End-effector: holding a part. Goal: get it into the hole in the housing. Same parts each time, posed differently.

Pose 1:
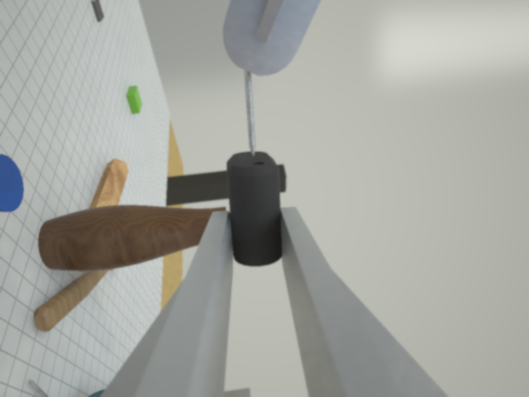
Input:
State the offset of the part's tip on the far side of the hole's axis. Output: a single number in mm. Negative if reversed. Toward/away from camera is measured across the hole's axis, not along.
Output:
+0.7

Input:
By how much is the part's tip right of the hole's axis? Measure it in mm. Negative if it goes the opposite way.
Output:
-1.2

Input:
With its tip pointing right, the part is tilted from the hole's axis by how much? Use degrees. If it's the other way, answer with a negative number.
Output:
+1

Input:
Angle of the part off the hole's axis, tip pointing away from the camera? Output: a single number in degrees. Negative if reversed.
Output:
-6

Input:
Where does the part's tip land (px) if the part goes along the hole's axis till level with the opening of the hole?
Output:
[253, 163]

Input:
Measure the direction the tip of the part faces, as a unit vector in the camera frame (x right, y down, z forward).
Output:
[0.06, 0.98, 0.21]

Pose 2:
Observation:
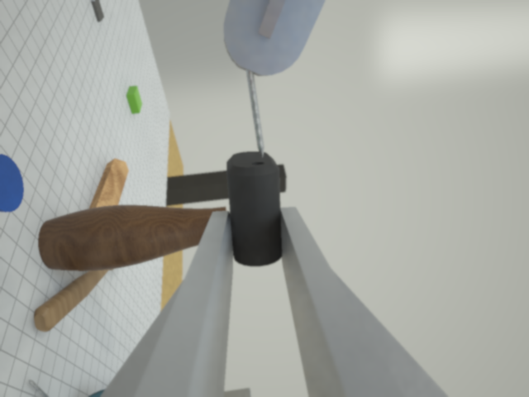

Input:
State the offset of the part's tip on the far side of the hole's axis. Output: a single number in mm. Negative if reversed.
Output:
+0.1

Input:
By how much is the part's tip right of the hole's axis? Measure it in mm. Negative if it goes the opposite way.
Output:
+1.3

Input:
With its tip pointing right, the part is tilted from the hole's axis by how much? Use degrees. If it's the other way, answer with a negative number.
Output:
+5

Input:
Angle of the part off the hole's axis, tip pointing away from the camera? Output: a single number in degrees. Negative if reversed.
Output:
+6

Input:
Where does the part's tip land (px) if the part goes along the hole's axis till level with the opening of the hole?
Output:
[262, 163]

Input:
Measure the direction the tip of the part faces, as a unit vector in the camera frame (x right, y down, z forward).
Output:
[0.14, 0.91, 0.40]

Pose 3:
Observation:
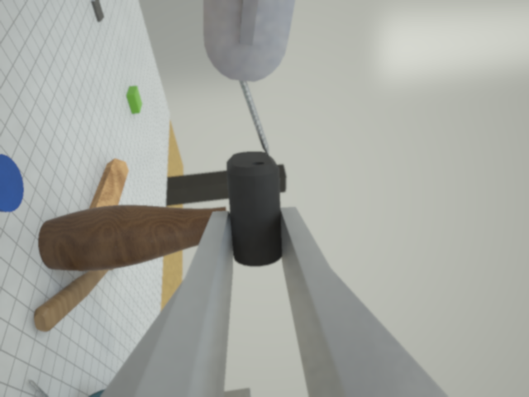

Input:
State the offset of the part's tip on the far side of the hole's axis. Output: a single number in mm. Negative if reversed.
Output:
+1.9

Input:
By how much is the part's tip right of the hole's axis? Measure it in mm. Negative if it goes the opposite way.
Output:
+3.1

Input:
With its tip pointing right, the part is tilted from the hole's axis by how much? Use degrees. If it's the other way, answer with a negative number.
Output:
+15

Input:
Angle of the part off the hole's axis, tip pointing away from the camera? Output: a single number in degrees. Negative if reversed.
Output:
+12

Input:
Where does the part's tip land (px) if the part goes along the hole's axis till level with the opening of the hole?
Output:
[268, 161]

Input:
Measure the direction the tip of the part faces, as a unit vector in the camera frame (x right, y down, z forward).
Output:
[0.31, 0.82, 0.48]

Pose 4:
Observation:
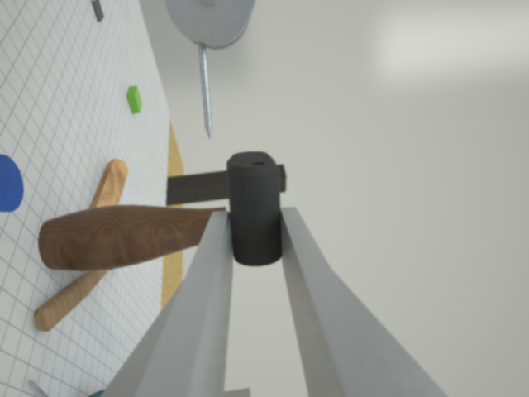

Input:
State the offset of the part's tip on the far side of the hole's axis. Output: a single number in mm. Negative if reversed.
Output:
-9.5

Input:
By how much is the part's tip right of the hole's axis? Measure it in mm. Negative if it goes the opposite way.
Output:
-12.0

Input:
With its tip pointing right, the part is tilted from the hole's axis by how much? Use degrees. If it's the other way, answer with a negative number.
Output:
0

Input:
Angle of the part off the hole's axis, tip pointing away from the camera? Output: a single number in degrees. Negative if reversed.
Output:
-15

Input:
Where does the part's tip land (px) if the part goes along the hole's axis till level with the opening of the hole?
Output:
[213, 174]

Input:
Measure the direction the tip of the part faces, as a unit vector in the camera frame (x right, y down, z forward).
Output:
[0.08, 1.00, 0.05]

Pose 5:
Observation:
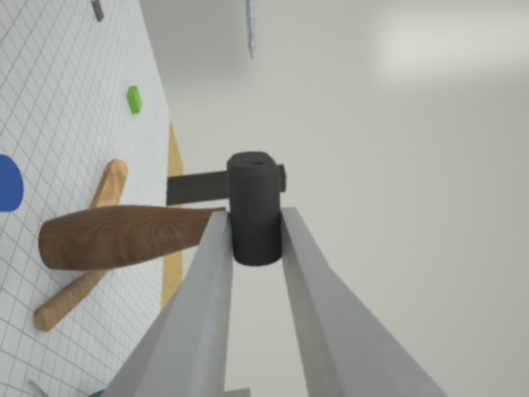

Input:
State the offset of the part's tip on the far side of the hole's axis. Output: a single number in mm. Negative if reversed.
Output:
0.0

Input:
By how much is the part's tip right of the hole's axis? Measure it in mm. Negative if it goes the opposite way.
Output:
0.0

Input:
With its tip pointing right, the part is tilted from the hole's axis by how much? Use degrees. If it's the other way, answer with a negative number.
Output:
0

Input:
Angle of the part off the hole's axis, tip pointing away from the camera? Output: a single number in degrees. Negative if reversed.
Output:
0

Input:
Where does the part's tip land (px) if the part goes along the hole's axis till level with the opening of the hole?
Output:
[258, 163]

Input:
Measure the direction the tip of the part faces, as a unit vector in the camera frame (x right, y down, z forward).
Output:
[0.05, 0.95, 0.30]

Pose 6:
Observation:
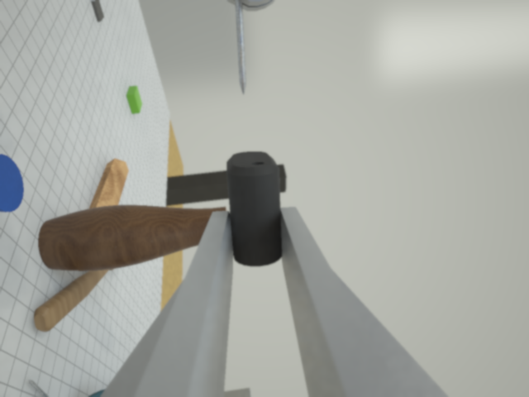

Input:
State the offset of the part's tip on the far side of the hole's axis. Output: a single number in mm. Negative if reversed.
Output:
+3.5

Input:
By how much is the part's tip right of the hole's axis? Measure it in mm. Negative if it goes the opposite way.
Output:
-2.9

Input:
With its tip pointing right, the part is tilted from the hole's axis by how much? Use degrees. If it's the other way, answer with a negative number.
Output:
0

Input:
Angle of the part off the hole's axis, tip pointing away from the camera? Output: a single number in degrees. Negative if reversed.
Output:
-1

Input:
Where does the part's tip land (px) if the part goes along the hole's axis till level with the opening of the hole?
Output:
[247, 161]

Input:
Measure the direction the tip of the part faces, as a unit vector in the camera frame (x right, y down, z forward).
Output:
[0.04, 0.96, 0.28]

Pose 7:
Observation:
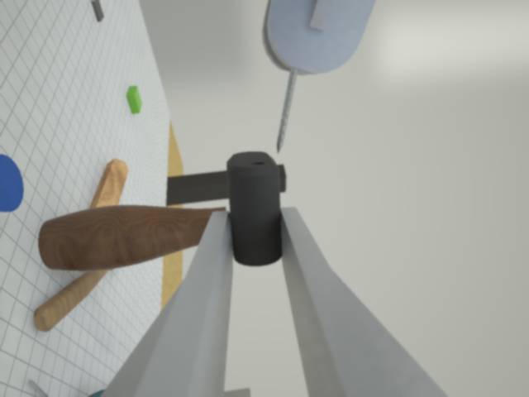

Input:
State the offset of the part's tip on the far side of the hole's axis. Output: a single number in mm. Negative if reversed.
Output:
+0.2

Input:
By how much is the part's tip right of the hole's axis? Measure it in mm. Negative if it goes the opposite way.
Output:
+5.7

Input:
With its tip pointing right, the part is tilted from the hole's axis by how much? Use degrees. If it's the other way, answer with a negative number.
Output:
-11

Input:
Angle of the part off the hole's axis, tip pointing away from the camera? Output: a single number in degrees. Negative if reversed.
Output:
+22

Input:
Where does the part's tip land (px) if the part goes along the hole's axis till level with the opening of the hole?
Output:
[278, 162]

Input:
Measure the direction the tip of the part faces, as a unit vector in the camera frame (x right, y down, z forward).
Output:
[-0.14, 0.77, 0.63]
